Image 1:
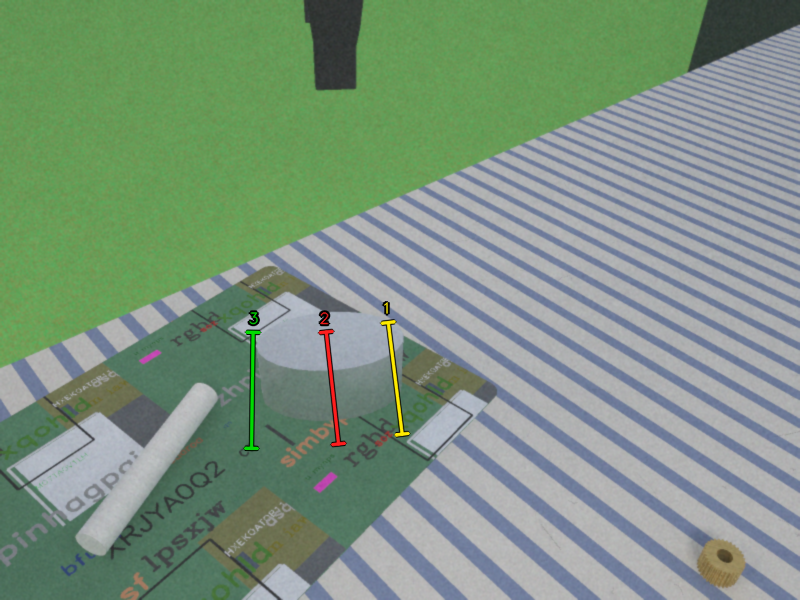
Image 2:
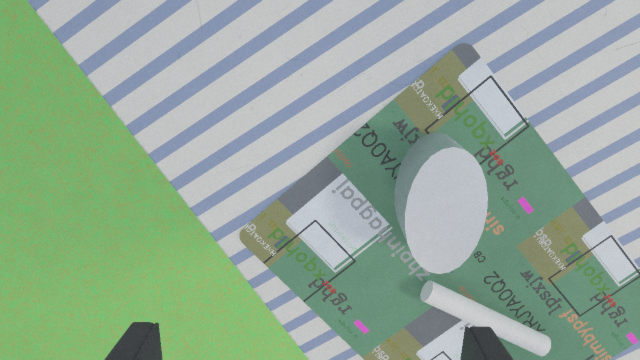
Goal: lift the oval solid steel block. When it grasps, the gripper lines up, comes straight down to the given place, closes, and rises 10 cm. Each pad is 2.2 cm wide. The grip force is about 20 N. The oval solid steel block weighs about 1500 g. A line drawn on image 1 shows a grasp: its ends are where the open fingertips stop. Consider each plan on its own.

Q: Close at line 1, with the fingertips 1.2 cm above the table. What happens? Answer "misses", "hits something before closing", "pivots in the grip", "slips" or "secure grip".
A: slips

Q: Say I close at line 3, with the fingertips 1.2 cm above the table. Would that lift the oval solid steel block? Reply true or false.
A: false
